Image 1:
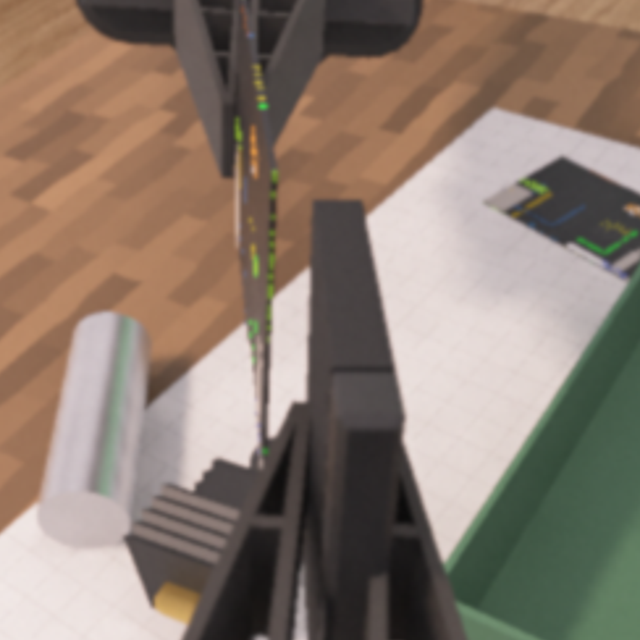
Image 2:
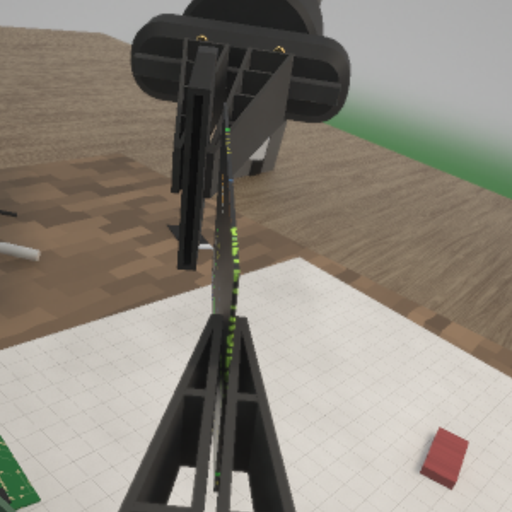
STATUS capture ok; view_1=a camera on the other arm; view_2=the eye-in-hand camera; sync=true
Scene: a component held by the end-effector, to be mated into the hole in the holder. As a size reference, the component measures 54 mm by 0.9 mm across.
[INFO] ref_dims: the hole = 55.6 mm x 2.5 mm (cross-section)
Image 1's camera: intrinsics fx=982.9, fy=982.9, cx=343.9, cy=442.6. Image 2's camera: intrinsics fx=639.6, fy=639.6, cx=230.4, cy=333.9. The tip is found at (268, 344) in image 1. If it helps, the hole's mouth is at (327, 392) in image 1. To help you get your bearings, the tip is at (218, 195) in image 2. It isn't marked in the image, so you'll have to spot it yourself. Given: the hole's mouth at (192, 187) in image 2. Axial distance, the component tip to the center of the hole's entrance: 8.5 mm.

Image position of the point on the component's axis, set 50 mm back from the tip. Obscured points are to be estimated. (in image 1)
(248, 185)
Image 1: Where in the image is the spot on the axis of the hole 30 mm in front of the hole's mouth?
(316, 283)
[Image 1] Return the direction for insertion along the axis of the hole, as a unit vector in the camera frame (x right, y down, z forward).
[0.08, 0.64, -0.76]
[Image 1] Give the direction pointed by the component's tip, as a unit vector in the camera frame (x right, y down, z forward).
[0.13, 0.66, -0.74]
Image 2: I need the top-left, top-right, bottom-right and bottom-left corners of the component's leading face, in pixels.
(223, 107), (226, 107), (214, 271), (211, 270)
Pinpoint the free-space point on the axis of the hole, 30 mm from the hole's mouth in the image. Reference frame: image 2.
(183, 237)
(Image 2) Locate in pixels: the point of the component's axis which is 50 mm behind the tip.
(221, 290)
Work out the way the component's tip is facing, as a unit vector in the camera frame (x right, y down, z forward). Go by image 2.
[-0.03, -0.61, 0.79]
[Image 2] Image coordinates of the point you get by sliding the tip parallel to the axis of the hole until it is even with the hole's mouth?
(219, 183)
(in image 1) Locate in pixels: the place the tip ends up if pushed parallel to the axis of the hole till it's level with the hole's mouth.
(269, 378)
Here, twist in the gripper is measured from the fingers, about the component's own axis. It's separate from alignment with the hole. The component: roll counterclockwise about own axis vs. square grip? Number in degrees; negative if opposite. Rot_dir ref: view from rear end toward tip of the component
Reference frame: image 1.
0.1
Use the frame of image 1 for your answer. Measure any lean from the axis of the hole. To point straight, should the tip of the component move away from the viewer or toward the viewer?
toward
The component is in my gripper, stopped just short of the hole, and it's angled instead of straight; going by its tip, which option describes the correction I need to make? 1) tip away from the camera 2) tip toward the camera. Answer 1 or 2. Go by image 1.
2
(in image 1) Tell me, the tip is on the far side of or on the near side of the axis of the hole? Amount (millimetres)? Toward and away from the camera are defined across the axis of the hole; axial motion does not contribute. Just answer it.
near side, 3.2 mm
